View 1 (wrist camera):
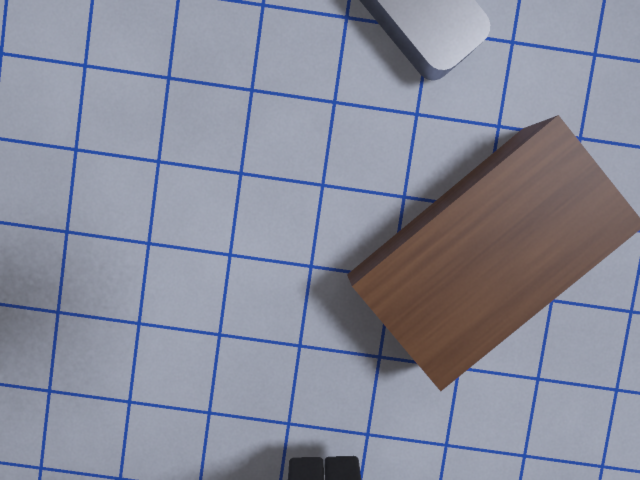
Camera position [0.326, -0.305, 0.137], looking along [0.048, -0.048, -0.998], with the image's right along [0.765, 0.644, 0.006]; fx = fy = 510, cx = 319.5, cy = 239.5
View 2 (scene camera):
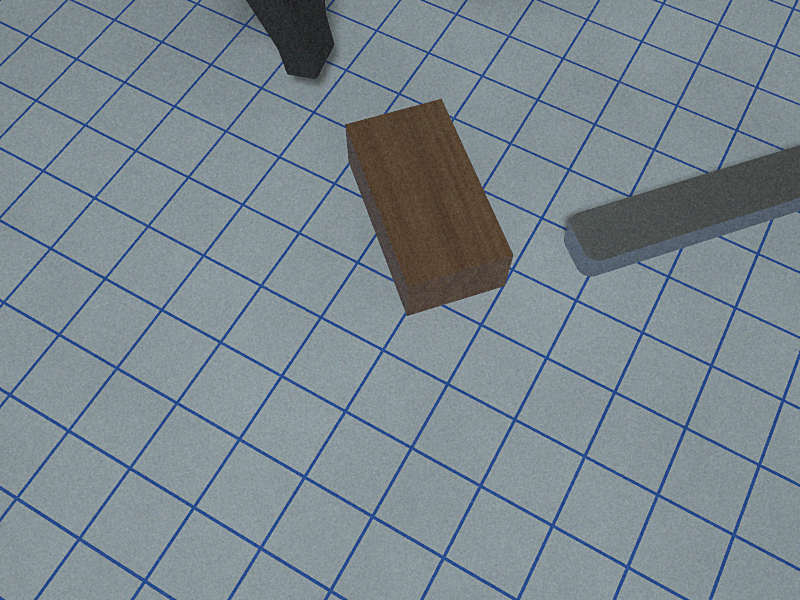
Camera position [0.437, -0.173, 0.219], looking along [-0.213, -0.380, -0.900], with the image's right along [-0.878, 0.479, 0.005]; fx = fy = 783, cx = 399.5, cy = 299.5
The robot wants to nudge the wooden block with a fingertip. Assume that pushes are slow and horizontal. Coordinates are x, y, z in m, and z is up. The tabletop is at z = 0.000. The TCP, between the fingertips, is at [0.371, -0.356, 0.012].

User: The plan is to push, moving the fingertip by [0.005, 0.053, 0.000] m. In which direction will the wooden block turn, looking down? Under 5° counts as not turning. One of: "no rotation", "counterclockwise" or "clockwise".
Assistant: counterclockwise
